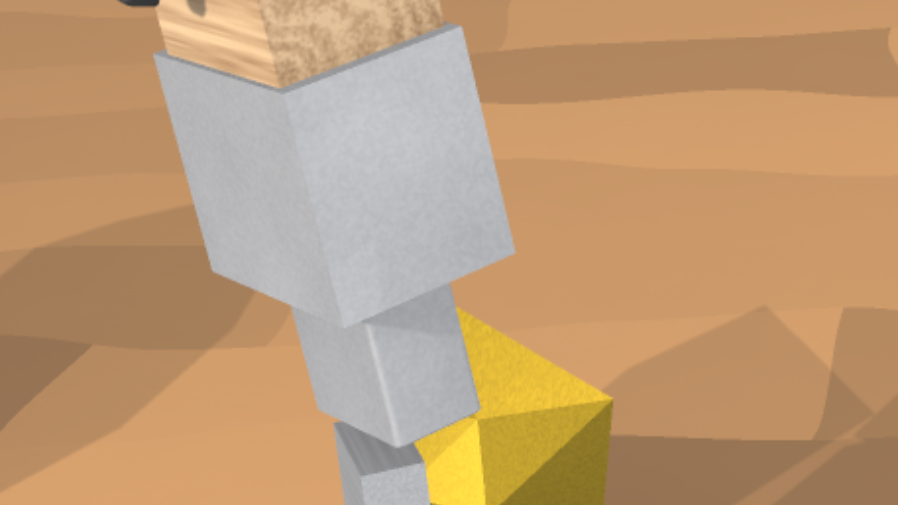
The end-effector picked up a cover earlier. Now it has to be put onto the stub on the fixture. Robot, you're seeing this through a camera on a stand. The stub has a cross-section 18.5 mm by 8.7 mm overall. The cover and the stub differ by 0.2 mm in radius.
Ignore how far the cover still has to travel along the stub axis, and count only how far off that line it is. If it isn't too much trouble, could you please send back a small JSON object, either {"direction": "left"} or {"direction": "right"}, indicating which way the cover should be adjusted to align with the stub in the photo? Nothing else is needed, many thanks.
{"direction": "left"}
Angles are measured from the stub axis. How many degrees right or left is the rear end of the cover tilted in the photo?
6° left.
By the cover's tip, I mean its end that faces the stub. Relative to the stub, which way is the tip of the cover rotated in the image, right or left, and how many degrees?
Right, 6 degrees
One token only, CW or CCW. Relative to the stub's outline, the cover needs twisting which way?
CW
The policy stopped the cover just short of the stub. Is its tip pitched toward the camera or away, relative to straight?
Its tip is pitched toward the camera.
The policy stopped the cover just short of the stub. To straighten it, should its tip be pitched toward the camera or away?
Its tip should be pitched away from the camera.
